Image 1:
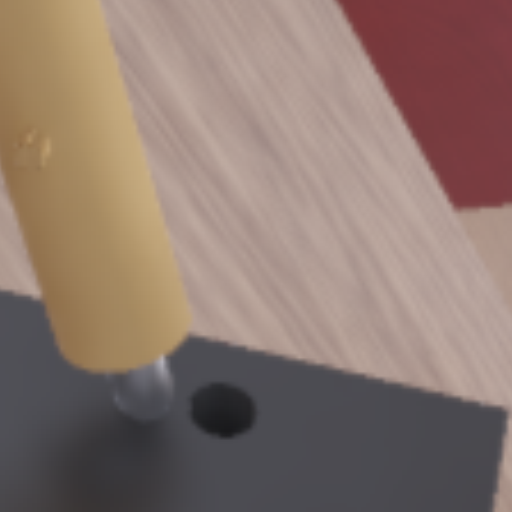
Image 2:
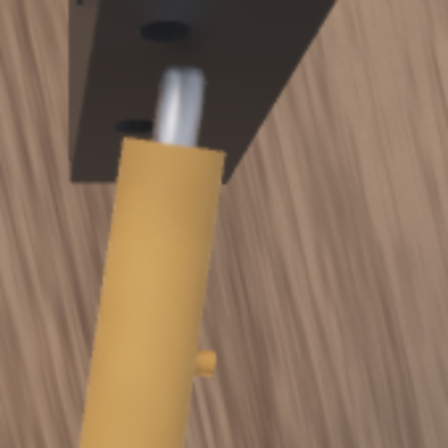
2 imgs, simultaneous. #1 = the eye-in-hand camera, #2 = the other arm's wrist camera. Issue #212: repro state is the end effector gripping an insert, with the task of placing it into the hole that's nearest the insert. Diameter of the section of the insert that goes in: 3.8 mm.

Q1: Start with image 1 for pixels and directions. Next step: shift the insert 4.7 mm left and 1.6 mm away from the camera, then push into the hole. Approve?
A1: No. That move goes the wrong way. Tilt the insert's tail end 17 degrees right and 11 degrees towards the camera, pivoting on its tip. Shift the insert 4.7 mm right and 1.6 mm away from the camera. Then push it straight in.

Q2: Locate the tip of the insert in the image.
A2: [148, 406]

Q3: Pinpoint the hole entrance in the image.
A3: [222, 410]

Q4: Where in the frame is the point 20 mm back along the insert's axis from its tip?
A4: [69, 155]

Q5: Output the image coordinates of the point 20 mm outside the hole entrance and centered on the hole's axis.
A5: [246, 201]

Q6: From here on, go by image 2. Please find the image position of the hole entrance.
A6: [164, 31]

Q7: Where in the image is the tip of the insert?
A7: [185, 67]

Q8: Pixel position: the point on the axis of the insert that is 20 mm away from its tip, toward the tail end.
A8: [151, 304]

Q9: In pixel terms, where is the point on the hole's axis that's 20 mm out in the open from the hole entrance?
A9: [173, 276]

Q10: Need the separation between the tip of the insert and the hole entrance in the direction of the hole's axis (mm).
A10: 1.4

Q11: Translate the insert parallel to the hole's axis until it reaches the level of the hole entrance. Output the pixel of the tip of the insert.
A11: [184, 52]

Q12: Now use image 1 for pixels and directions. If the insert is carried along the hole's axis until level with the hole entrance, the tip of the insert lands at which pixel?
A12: [147, 419]
